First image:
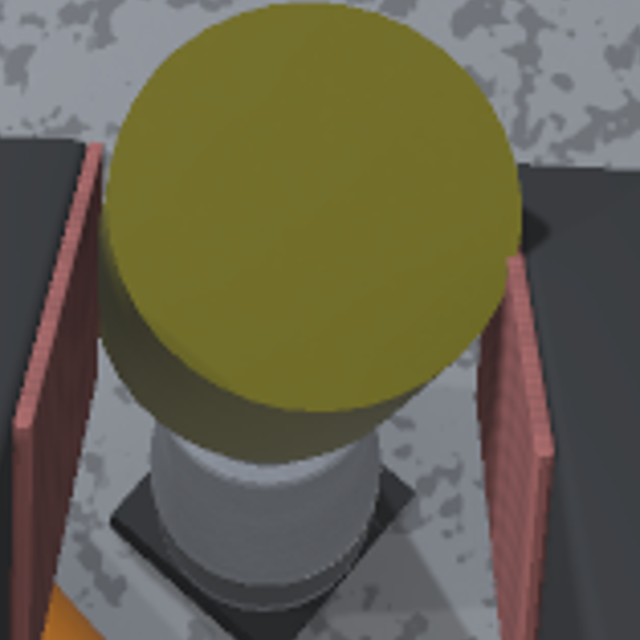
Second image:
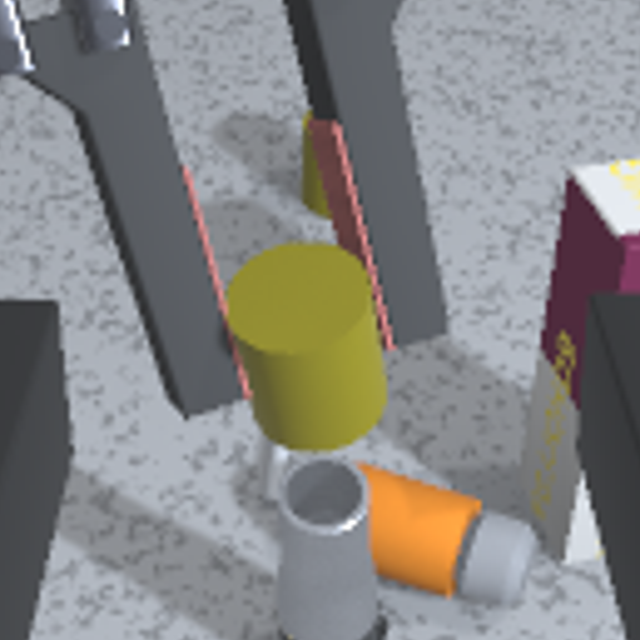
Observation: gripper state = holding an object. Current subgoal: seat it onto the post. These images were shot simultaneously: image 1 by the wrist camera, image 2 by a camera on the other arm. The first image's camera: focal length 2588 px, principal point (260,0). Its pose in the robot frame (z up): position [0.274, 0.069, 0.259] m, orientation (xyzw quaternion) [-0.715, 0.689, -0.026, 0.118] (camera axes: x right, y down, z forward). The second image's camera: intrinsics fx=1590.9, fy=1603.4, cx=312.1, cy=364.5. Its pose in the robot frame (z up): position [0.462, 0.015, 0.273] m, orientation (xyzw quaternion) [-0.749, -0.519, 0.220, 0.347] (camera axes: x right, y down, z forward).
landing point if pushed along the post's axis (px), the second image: (322,491)
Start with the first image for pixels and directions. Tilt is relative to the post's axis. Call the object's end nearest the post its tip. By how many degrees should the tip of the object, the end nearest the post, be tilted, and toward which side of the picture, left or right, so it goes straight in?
5° to the right
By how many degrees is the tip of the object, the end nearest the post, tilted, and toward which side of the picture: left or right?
5° to the left
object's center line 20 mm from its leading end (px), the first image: (305,220)
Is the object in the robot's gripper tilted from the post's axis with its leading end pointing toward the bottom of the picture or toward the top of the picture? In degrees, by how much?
up, 4°
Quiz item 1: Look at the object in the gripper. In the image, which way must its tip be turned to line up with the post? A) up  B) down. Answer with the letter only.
B
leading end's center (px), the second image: (319,398)
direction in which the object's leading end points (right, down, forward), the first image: [-0.10, 0.28, 0.96]
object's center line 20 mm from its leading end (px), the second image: (301,317)
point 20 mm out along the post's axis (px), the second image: (321,425)
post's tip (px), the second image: (323,492)
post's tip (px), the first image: (266,372)
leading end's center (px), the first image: (269,283)
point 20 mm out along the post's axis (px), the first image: (267,307)
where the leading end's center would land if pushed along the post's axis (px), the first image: (267,375)
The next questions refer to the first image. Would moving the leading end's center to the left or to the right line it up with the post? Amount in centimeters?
left, 0.01 cm
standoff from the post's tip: 2.72 cm
